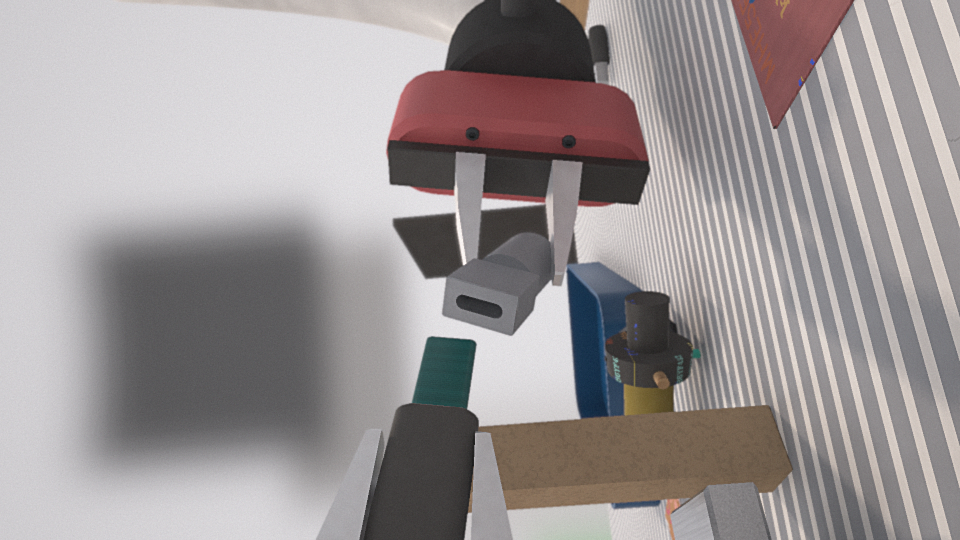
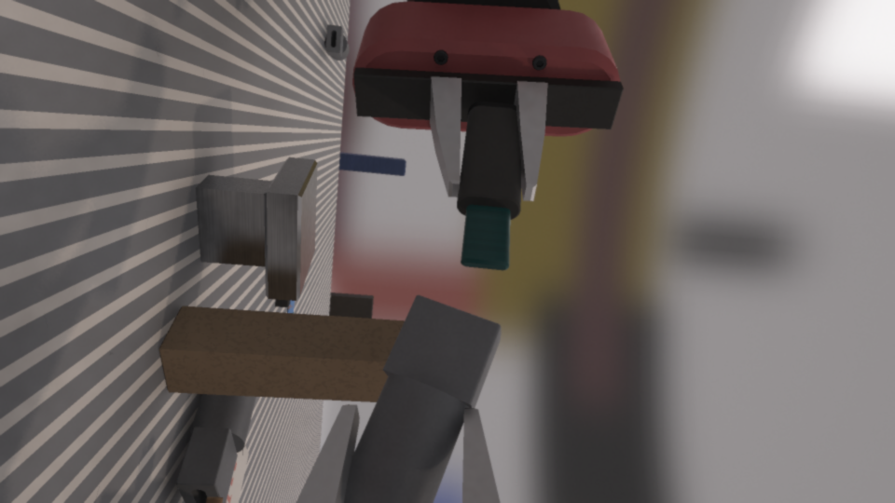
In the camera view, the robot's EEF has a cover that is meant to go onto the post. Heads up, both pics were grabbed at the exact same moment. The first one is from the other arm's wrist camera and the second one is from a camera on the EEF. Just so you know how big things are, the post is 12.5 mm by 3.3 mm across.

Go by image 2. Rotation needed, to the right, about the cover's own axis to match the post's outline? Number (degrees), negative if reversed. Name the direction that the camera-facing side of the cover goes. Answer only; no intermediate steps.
2
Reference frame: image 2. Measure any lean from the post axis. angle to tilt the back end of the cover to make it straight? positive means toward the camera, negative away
+21°
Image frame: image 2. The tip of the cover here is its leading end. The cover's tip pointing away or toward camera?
toward
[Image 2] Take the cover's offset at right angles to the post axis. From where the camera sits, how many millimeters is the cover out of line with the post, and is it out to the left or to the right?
5.2 mm, to the left
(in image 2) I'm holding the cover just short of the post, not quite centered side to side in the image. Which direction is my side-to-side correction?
Rightward.
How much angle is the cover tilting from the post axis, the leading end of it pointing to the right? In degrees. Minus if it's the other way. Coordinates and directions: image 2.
17
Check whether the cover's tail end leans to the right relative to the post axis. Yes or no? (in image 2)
no
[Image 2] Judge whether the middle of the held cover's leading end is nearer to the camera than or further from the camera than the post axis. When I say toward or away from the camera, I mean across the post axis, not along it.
further
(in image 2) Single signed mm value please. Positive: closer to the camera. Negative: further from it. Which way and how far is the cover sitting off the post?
-2.3
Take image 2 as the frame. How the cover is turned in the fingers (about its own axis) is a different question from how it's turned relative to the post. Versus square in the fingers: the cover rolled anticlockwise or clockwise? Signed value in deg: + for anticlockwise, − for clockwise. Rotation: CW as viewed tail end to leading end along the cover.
3
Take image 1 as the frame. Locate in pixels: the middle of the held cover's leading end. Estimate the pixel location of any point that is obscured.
(478, 306)
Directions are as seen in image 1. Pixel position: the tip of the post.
(452, 339)
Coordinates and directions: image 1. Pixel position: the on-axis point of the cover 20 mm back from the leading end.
(503, 283)
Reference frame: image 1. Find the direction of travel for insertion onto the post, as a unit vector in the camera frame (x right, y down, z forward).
[-0.10, 0.64, -0.76]
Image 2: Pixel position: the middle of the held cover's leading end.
(459, 316)
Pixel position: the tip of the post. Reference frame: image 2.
(484, 266)
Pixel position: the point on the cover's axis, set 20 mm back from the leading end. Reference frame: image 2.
(427, 395)
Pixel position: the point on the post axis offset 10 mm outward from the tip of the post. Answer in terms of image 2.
(482, 296)
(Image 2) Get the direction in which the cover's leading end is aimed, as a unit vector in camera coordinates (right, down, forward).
[0.38, -0.85, 0.36]
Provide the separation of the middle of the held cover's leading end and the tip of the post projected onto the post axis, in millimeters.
15.1
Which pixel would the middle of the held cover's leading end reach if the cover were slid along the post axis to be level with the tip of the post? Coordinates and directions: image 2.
(464, 270)
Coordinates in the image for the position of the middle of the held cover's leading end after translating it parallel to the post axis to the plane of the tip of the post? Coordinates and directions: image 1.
(472, 348)
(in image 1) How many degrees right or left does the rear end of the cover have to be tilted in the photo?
19° left.
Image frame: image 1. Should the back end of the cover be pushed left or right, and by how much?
Left, 19°
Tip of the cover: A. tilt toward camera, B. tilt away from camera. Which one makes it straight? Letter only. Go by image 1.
B
